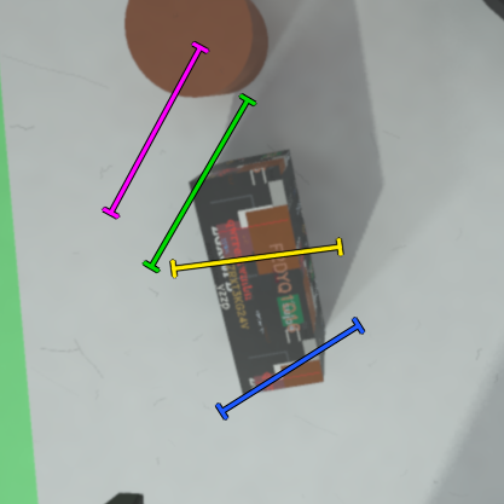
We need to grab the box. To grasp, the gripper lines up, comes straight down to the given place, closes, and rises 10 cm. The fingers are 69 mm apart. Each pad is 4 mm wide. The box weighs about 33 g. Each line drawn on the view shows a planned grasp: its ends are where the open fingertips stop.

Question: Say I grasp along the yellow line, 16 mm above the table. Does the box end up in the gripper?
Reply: Yes
